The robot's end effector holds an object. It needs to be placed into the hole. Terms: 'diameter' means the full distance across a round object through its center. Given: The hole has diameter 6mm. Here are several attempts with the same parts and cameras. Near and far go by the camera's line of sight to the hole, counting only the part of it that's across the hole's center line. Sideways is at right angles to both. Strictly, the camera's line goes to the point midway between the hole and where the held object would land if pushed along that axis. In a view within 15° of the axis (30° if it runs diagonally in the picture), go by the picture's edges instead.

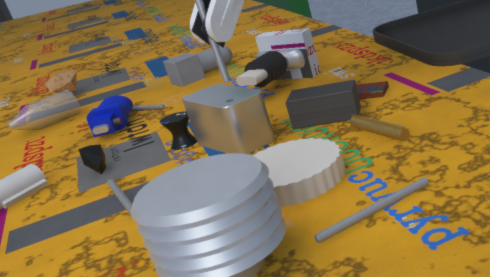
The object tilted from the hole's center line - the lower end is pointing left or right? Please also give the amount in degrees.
right, 1 degree
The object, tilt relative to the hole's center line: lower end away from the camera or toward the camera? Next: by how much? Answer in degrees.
toward, 9 degrees
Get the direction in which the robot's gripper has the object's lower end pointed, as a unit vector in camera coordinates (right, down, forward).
[0.25, 0.92, 0.31]

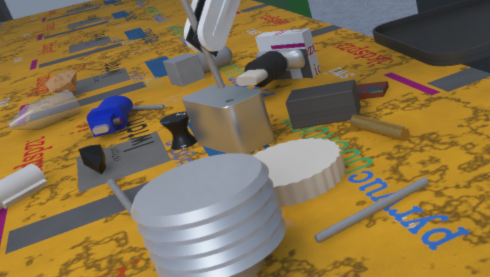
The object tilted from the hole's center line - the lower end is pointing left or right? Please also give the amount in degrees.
right, 5 degrees
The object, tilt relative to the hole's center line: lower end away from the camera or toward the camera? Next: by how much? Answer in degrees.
away, 3 degrees
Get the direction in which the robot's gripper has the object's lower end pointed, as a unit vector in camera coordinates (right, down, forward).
[0.24, 0.83, 0.51]

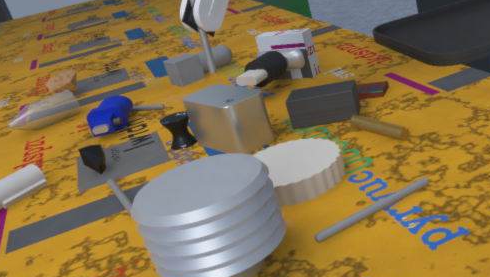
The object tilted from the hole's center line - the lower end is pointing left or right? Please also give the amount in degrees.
left, 3 degrees
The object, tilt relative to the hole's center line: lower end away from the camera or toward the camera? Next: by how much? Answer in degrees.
toward, 3 degrees
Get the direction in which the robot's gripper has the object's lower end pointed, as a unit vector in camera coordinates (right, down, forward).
[0.15, 0.91, 0.38]

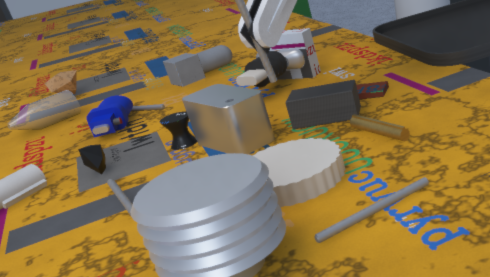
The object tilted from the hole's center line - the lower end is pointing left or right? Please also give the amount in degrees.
right, 7 degrees
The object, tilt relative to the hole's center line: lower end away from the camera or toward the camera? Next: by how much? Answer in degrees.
away, 8 degrees
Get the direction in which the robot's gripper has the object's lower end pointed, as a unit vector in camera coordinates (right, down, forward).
[0.25, 0.78, 0.58]

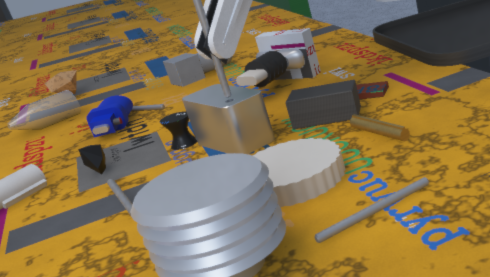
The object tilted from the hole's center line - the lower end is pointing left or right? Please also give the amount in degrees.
0 degrees
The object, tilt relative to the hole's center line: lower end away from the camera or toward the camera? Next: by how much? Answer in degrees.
0 degrees
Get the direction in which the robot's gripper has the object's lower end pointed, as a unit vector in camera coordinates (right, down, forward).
[0.18, 0.88, 0.44]

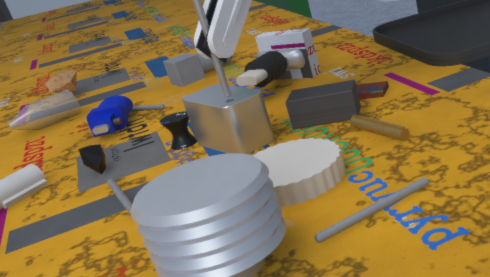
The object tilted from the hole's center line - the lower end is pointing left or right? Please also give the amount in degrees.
0 degrees
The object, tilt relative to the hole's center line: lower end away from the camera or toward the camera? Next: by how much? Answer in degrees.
0 degrees
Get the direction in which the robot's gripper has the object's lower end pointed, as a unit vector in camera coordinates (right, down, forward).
[0.18, 0.88, 0.44]

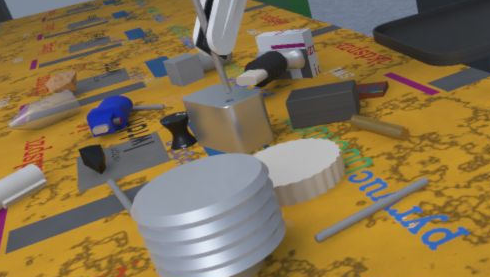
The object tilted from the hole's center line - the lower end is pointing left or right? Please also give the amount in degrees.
right, 2 degrees
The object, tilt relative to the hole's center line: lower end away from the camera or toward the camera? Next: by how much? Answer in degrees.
away, 3 degrees
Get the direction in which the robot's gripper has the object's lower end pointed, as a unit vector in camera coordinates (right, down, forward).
[0.19, 0.85, 0.49]

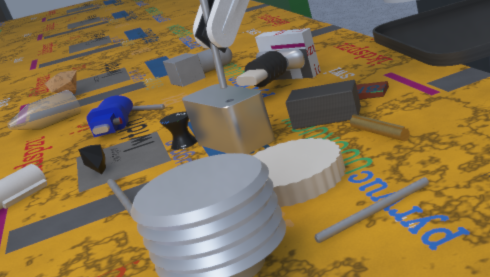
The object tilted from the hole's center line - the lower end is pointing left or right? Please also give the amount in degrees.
left, 5 degrees
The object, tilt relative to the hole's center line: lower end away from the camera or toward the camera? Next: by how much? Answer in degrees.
toward, 8 degrees
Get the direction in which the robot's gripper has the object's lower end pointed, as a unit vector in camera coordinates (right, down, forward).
[0.14, 0.94, 0.30]
